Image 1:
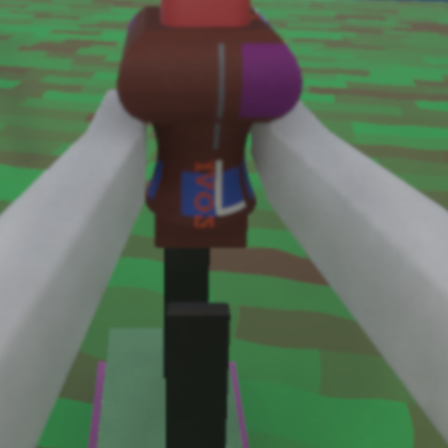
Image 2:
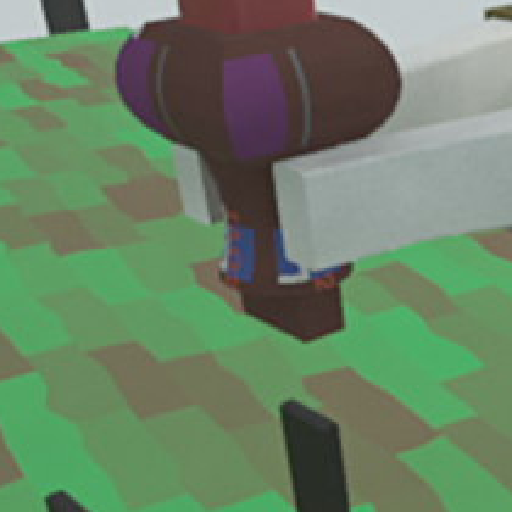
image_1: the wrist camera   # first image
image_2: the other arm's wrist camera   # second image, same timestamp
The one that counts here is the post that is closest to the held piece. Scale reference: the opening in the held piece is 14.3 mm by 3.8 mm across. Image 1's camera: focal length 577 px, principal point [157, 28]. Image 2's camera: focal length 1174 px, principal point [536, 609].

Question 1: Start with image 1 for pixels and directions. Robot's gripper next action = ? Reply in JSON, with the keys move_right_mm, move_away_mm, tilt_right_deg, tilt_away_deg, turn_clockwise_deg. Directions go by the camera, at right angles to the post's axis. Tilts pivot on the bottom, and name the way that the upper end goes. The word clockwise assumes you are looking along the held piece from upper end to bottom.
{"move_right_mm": 0.0, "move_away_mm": 0.0, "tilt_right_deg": 0, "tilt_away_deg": 0, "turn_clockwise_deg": 0}

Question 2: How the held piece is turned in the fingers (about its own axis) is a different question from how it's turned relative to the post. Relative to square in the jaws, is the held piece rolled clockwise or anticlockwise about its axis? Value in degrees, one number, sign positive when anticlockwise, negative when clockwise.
0

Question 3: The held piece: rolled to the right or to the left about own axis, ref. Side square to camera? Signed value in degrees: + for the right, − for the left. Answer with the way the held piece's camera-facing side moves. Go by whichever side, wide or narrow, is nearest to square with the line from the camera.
5

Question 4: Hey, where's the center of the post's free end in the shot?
[197, 305]

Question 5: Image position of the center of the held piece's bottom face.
[199, 236]

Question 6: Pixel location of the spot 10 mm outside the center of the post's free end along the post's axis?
[198, 265]

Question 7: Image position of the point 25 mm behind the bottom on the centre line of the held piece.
[201, 127]

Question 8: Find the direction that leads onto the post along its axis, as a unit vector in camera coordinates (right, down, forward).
[0.00, 0.97, 0.23]

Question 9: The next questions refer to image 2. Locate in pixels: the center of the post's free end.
[307, 410]

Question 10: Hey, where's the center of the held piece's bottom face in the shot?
[294, 321]

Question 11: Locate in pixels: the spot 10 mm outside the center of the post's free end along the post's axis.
[299, 360]

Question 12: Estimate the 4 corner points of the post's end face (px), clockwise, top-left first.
[284, 401], [292, 398], [331, 419], [323, 422]

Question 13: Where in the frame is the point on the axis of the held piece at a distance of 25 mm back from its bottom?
[272, 175]

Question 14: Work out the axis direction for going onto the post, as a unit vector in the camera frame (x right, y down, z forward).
[0.02, 0.80, 0.60]

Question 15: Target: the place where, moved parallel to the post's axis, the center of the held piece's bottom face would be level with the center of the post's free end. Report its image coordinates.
[307, 410]

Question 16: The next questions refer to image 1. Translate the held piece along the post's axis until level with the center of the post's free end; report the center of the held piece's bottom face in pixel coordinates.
[197, 305]
